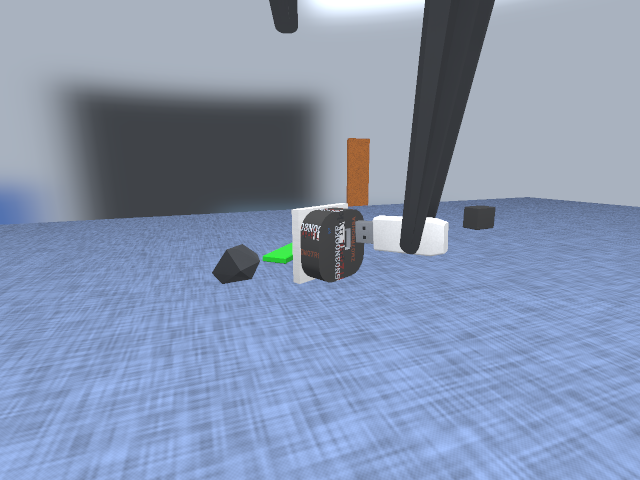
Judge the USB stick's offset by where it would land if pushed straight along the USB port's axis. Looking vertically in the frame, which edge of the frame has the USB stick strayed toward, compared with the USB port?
The top edge
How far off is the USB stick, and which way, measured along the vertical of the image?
5.2 mm toward the top
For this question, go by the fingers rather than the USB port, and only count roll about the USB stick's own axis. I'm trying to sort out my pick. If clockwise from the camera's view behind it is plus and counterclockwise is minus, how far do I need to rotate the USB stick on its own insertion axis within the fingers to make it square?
-24.7°
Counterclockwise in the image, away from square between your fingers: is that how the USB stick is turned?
No
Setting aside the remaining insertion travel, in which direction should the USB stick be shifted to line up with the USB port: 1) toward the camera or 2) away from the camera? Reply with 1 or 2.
1
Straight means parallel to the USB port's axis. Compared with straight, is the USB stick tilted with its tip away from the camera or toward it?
It's tilted with its tip toward the camera.
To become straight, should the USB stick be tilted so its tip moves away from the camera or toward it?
It should be tilted so its tip moves away from the camera.
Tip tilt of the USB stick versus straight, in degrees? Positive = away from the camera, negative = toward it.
-7.2°
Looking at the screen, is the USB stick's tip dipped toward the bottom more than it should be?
Yes
